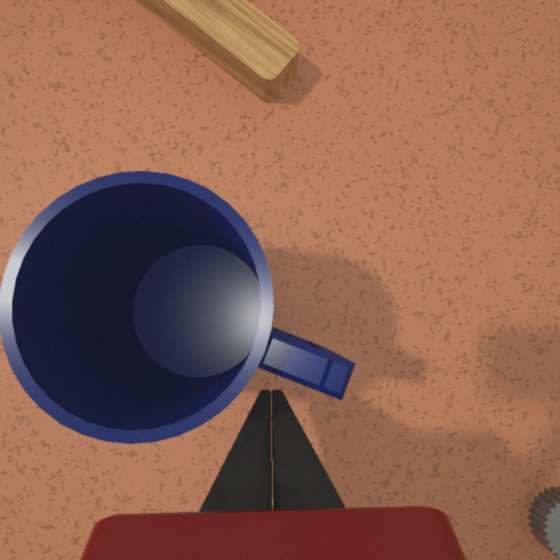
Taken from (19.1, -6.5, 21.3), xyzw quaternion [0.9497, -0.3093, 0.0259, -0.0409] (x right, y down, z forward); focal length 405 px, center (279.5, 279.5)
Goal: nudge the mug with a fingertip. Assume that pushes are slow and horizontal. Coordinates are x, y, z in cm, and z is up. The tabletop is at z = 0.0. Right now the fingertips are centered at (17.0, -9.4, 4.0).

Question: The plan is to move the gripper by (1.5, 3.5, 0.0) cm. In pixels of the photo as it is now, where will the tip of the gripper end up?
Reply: (252, 316)

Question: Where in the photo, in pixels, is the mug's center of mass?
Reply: (196, 313)

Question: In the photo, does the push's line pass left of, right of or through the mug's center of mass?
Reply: Right of it

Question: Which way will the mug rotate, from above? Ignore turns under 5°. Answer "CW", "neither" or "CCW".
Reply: CCW
